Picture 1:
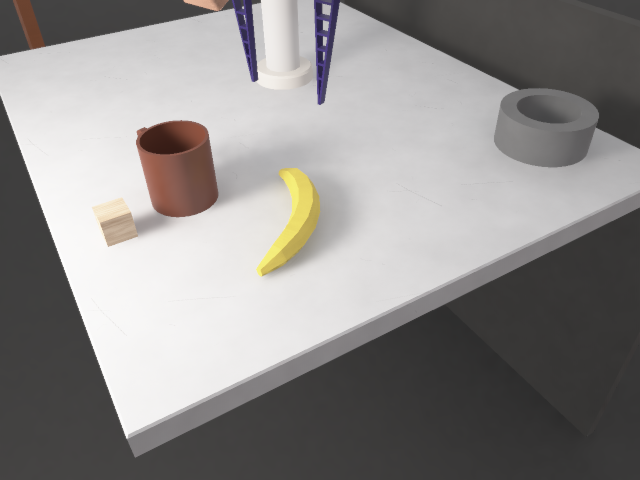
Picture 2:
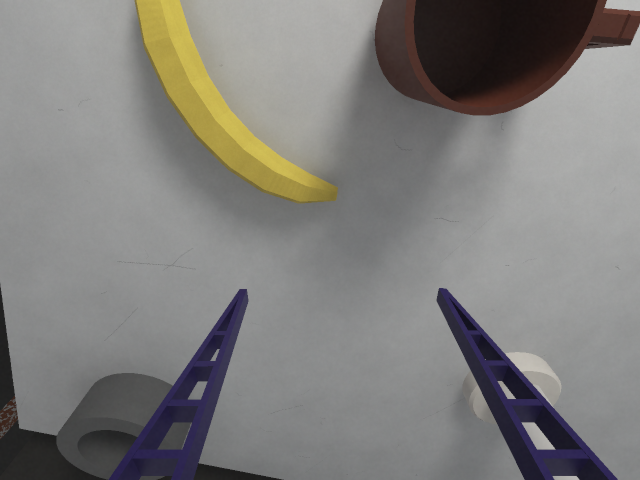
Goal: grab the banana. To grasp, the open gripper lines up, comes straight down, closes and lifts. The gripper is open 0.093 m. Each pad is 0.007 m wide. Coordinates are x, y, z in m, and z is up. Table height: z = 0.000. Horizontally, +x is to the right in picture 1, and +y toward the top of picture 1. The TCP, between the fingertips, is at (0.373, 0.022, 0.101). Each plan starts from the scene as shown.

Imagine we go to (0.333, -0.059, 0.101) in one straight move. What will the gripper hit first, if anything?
Nothing

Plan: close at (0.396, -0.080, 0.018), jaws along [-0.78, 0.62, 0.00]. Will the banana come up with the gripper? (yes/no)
no
